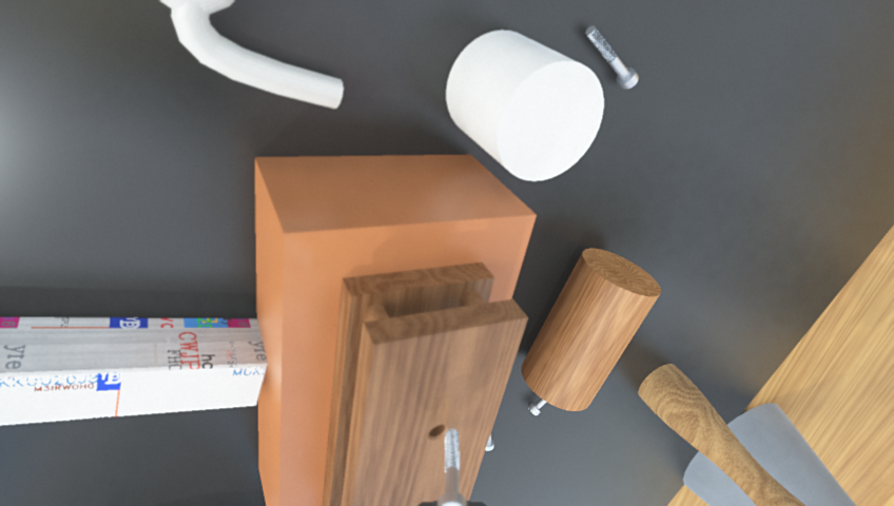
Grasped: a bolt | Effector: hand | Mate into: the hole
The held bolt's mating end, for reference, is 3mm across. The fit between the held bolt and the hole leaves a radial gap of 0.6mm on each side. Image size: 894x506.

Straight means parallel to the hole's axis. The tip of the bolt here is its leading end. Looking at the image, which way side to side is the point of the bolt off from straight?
Right

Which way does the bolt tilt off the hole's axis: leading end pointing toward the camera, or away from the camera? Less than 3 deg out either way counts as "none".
away

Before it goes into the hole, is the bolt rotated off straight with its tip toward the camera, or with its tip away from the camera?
It's rotated with its tip away from the camera.

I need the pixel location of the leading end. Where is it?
(452, 433)

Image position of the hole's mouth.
(438, 432)

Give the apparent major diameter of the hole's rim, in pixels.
18 px

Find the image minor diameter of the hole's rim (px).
10 px

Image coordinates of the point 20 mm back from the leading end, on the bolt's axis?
(452, 498)

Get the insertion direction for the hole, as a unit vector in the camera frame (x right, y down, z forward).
[-0.42, -0.54, 0.73]

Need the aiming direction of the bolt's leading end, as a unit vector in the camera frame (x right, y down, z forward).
[0.00, -0.32, 0.95]

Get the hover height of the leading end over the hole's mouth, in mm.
1.8 mm

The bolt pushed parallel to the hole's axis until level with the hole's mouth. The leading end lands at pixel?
(448, 427)

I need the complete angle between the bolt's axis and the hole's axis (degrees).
31 deg
